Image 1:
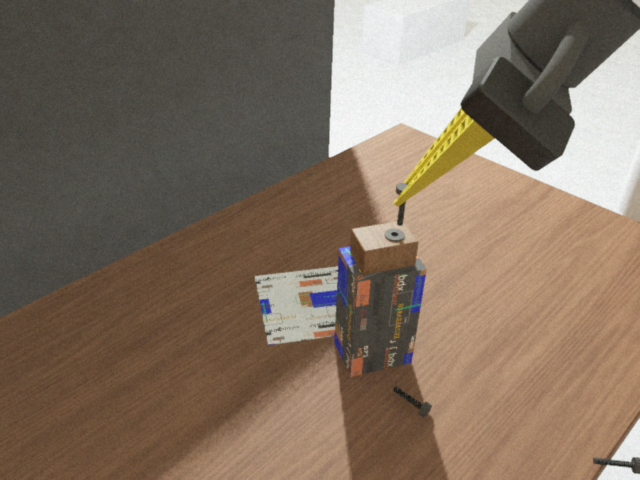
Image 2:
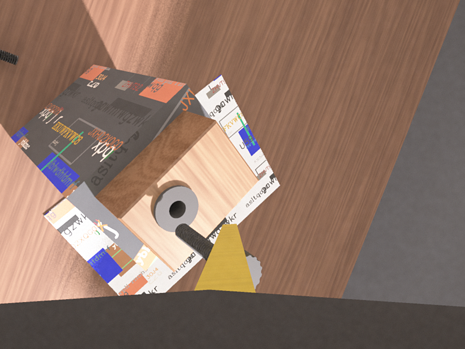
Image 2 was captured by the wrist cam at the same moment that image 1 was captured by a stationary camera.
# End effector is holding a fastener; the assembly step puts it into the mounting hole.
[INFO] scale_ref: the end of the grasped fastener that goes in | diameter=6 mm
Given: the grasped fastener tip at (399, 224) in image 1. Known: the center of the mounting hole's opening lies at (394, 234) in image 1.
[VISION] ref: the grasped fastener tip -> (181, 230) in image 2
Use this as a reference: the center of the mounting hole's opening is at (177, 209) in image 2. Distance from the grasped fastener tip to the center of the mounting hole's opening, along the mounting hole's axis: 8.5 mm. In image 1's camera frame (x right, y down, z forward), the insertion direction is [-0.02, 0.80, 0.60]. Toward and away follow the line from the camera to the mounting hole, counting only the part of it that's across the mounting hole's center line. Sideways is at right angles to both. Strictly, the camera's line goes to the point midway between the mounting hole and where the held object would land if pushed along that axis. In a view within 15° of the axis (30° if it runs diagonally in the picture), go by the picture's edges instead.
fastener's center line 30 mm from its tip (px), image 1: (403, 196)
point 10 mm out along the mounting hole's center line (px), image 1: (395, 225)
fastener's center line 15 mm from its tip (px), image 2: (202, 246)
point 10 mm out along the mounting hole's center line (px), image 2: (190, 218)
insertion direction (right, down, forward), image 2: [-0.55, -0.25, 0.80]
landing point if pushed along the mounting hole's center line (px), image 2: (171, 222)
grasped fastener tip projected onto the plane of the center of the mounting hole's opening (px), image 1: (398, 231)

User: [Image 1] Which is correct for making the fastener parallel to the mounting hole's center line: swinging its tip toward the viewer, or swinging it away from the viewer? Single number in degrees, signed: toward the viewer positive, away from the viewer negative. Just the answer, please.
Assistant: -0.7

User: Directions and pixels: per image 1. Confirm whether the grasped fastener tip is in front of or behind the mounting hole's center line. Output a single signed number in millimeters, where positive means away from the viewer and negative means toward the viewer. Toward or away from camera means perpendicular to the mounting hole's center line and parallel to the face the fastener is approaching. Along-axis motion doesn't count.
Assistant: 4.3

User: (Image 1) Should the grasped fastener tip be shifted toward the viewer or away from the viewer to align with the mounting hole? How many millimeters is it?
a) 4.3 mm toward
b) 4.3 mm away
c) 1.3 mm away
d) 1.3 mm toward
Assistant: a

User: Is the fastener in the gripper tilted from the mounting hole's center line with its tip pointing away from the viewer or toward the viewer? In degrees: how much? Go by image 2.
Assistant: toward, 0.6°
